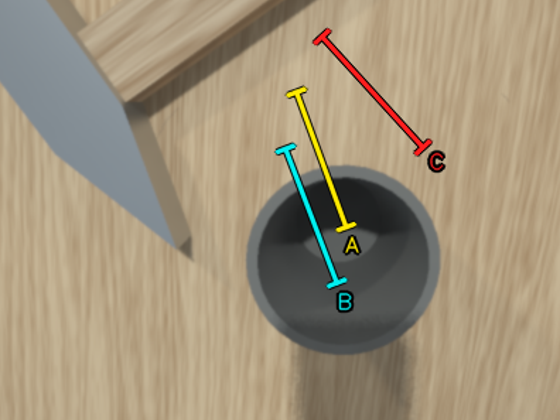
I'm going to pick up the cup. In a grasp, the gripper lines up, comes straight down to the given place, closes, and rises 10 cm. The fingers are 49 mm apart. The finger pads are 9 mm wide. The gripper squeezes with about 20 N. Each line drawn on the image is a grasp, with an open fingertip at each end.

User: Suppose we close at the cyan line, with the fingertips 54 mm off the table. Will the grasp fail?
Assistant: No.
